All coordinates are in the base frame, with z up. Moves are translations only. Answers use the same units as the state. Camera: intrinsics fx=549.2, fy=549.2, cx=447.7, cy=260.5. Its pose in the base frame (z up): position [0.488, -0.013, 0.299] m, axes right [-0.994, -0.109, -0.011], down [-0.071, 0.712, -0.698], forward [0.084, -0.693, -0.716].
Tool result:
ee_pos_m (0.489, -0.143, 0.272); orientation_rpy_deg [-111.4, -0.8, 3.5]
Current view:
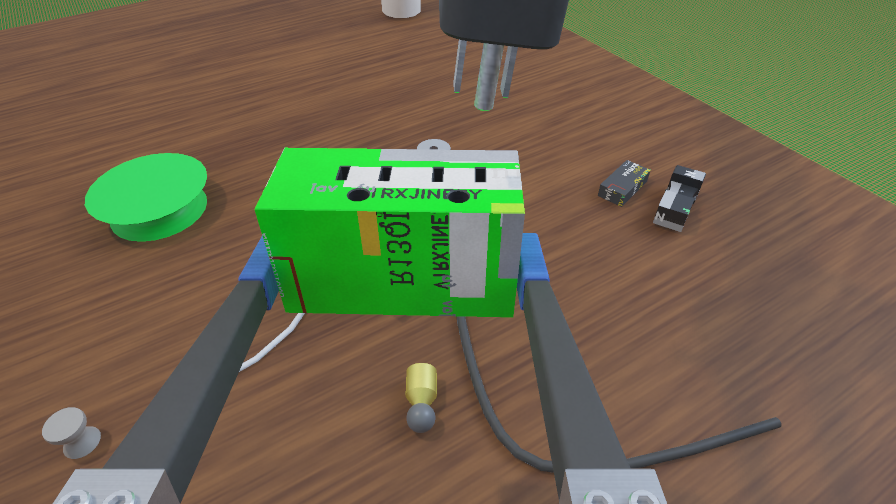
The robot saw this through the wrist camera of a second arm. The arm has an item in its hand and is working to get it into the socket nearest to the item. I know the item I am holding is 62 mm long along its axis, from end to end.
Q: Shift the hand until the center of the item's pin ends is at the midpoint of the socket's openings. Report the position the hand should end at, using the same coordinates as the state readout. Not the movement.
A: (0.495, -0.142, 0.245)
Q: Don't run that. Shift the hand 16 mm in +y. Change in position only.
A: (0.000, 0.016, 0.000)
